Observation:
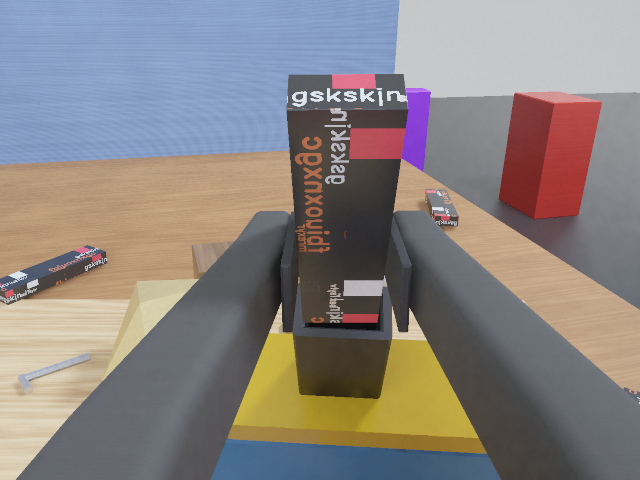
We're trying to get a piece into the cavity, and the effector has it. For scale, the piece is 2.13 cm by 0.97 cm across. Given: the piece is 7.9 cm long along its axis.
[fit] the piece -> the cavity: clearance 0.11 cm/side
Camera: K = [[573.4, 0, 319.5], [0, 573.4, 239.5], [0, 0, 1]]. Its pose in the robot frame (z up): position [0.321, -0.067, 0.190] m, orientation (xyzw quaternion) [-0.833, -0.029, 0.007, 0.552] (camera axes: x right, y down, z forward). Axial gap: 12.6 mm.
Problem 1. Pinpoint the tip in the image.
x=339, y=307

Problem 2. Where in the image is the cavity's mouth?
x=343, y=310

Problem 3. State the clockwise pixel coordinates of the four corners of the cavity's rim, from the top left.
x=307, y=292, x=380, y=295, x=380, y=329, x=304, y=325

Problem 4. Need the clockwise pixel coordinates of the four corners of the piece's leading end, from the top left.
x=303, y=293, x=375, y=293, x=377, y=322, x=302, y=322

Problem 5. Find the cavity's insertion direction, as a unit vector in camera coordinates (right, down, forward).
[0.01, 0.59, 0.81]

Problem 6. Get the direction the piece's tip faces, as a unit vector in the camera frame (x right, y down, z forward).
[0.01, 0.59, 0.81]

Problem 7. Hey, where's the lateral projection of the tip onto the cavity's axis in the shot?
x=344, y=289

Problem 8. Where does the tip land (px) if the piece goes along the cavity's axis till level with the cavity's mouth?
x=339, y=328

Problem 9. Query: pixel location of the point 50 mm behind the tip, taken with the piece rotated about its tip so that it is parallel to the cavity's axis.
x=343, y=196

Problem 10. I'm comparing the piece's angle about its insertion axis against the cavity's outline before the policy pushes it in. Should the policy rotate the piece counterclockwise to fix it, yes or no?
No.

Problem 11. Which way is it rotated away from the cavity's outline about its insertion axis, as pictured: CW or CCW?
CCW

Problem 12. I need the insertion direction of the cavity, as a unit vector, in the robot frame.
[0.00, 0.52, -0.86]

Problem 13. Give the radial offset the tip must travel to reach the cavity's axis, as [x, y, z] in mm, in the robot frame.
[1.0, 5.4, 3.2]

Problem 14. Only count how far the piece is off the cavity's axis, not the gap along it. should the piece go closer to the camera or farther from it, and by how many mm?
farther from the camera, 6 mm

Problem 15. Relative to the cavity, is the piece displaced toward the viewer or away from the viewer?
Toward the viewer

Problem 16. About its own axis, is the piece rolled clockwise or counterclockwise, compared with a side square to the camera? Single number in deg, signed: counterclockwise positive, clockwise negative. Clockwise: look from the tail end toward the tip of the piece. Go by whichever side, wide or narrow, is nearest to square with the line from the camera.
3
